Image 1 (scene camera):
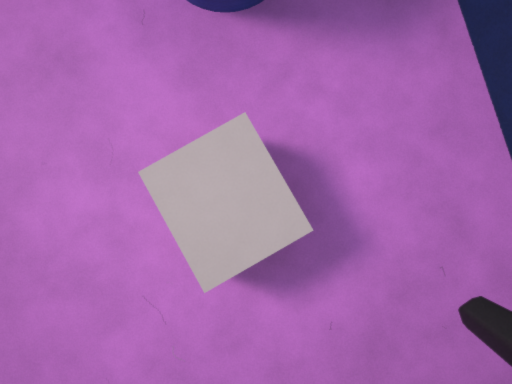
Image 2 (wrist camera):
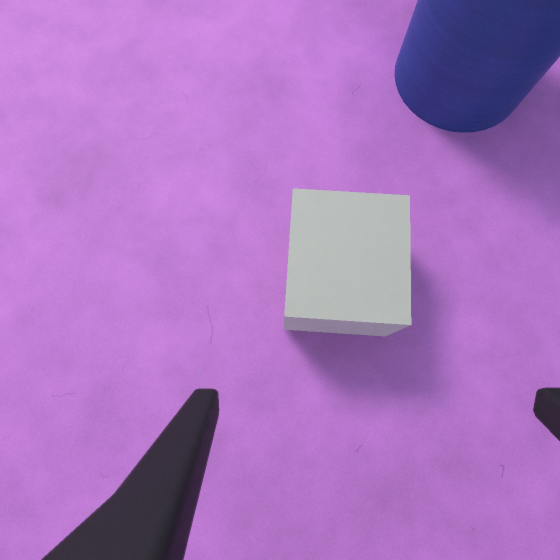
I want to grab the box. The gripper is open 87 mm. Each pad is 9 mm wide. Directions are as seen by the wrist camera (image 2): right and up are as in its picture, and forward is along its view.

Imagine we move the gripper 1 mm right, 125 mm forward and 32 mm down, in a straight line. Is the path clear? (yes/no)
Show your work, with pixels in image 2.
Path of the gripper's tip: (376, 401) to (326, 390)
Height above the table: 113 mm to -16 mm
After 111 mm, a finger hits the table at (411, 397).
Answer: no

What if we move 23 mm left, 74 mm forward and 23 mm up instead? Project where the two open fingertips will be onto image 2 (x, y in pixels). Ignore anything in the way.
(193, 303) and (382, 302)

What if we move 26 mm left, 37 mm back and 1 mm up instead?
(50, 453) and (520, 452)

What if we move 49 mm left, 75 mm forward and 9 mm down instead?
(138, 373) and (326, 372)

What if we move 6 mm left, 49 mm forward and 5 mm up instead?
(223, 352) and (441, 351)

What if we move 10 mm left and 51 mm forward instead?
(213, 363) and (429, 362)

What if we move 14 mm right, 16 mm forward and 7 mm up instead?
(271, 365) and (547, 364)

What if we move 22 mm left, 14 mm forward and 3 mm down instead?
(154, 396) and (433, 395)
